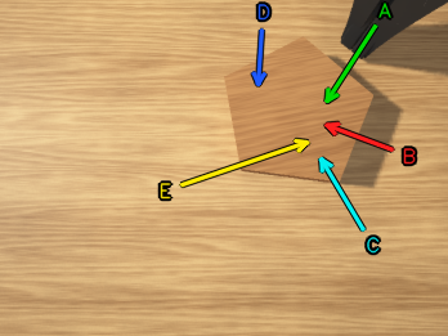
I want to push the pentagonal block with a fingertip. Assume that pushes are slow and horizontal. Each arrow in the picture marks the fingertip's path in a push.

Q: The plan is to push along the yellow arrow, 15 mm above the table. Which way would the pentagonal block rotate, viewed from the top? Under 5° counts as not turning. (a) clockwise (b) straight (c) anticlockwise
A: c
